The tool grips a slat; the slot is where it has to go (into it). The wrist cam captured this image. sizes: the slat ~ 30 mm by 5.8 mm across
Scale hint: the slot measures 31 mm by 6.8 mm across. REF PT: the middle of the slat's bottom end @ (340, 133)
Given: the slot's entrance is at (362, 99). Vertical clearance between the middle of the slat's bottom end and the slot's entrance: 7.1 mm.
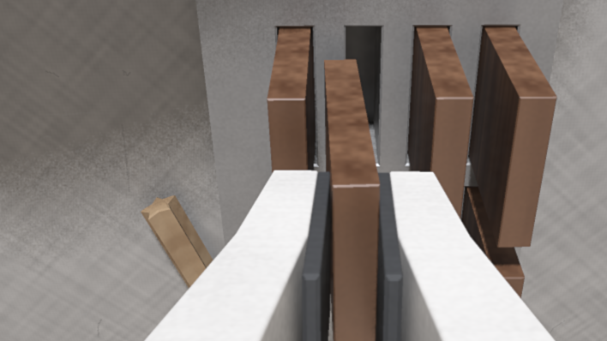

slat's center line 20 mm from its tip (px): (345, 184)
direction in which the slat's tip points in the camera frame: [-0.06, -0.43, 0.90]
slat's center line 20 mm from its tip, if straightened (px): (341, 193)
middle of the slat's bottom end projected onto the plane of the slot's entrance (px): (340, 115)
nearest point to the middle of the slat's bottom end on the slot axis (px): (364, 117)
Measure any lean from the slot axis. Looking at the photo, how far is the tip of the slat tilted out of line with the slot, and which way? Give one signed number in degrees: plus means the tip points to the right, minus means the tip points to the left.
-2°
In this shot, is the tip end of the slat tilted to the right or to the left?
It's tilted to the left.
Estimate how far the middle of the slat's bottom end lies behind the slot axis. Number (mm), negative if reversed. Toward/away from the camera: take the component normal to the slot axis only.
3.2
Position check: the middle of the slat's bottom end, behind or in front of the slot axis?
behind
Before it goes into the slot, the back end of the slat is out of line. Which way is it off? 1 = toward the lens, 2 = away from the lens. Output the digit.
1
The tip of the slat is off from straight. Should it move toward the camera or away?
toward
